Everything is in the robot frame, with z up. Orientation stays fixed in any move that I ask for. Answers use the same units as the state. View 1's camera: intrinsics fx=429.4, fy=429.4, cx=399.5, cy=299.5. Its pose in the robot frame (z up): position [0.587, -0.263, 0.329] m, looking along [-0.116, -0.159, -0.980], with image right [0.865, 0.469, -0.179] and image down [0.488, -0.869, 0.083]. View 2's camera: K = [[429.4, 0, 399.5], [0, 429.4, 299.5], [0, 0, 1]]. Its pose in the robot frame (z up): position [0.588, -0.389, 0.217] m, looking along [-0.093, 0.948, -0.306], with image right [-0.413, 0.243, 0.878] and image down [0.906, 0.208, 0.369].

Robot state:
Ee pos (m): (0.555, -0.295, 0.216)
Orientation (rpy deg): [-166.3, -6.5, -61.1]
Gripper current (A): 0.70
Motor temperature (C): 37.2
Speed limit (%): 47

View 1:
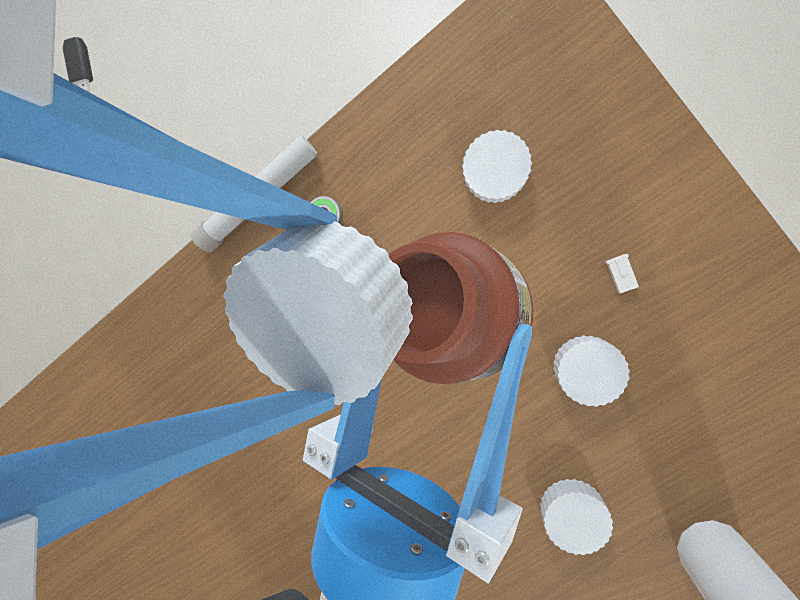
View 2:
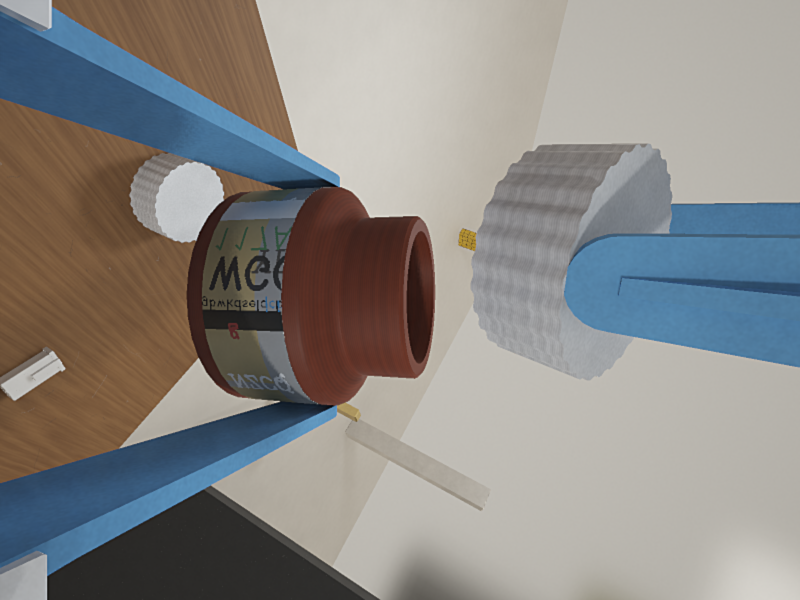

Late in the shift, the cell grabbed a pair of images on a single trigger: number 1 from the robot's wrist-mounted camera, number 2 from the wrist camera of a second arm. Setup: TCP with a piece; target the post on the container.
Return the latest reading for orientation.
[-166.3, -6.5, -61.1]
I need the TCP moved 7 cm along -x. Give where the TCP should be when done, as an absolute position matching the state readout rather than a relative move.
(0.485, -0.295, 0.216)
